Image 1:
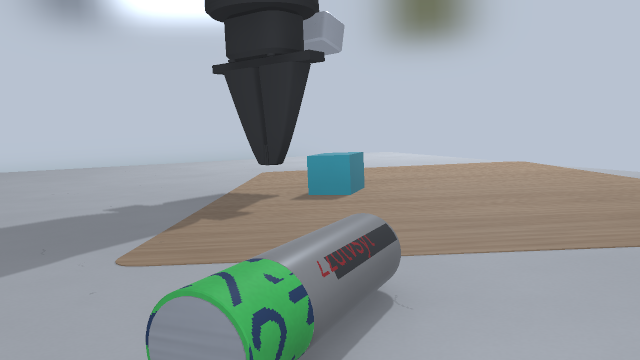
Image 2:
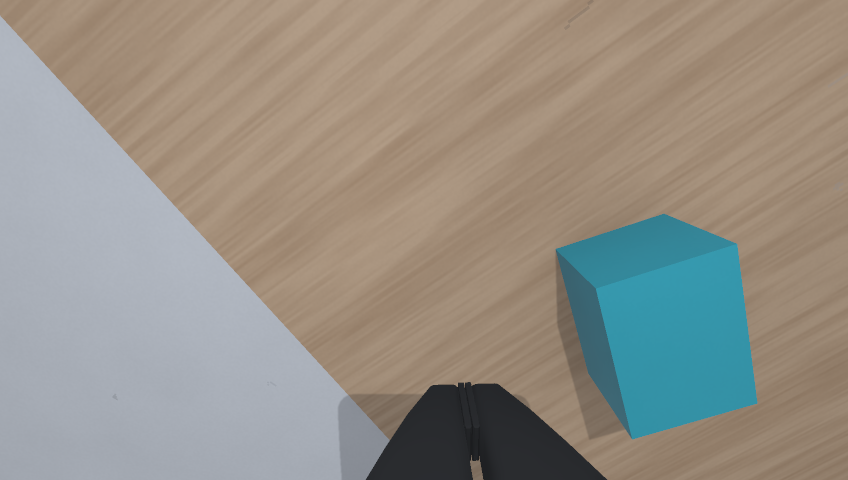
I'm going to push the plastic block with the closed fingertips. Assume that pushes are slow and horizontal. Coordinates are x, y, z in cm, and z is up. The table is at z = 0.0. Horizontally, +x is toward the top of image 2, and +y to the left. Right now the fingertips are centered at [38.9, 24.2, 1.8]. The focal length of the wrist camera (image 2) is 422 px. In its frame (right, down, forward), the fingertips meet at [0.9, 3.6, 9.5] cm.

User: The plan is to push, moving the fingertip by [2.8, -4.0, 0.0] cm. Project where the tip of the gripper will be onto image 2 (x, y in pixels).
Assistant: [657, 280]

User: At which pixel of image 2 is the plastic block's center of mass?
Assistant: [648, 320]

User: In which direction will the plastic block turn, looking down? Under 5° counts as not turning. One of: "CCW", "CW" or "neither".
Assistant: CW

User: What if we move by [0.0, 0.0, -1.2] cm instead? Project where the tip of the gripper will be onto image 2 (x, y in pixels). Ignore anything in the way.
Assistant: [458, 366]

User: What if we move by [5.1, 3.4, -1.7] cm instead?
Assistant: [311, 162]
